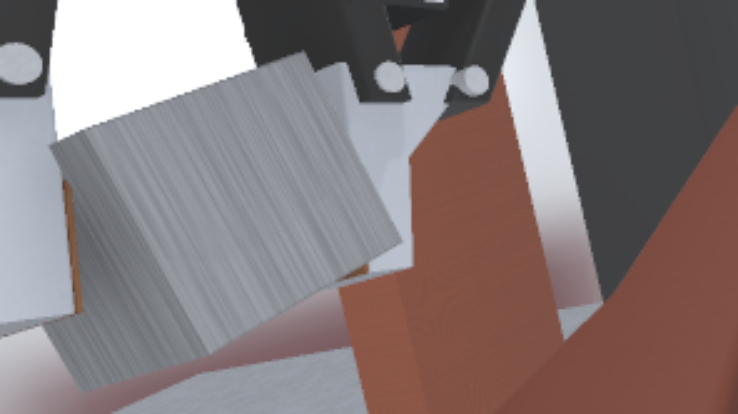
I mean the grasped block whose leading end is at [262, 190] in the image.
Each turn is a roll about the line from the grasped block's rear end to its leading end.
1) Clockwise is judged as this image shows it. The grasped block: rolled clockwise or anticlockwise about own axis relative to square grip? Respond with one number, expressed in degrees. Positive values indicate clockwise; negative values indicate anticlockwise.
-21

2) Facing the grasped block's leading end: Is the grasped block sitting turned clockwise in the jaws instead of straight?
No

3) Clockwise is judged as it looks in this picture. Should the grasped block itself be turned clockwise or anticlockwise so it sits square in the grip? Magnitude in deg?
21° clockwise

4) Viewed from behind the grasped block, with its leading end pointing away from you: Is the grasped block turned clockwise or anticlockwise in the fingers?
Clockwise
